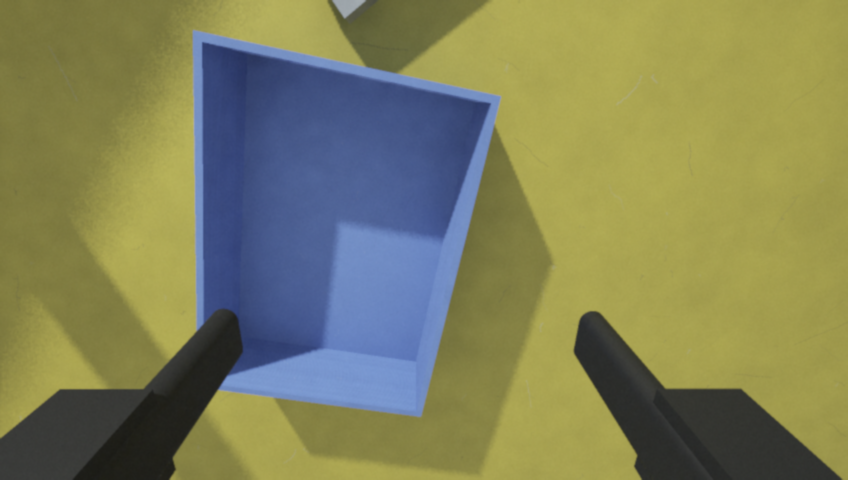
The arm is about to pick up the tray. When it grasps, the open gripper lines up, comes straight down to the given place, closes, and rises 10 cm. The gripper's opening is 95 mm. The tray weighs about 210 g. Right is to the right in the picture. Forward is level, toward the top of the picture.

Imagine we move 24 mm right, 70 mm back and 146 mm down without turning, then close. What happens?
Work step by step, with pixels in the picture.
Open fingertips: [380, 296] and [513, 297]
Their height above the table: 13 mm
Way in: clear.
The fingers overlap it by 41 mm from their tips.
Width at the pads: 5 mm
Once gripped, the pads press on it head-on.
Weight: about 210 g
Center of mass: [340, 238], 78 mm horizontally from the middle of where it's gripped
The pads can hold that.
Answer: It's held firmly, and lifts cleanly.
